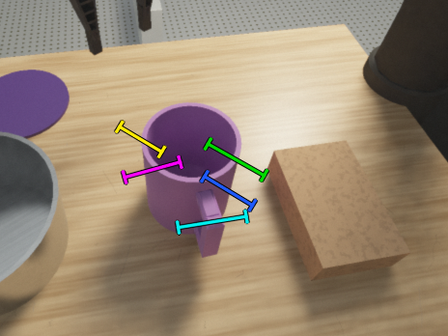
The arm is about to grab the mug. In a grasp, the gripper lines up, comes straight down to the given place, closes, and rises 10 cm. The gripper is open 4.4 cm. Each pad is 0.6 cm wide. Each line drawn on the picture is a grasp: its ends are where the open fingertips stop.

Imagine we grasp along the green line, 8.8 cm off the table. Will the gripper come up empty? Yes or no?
Yes
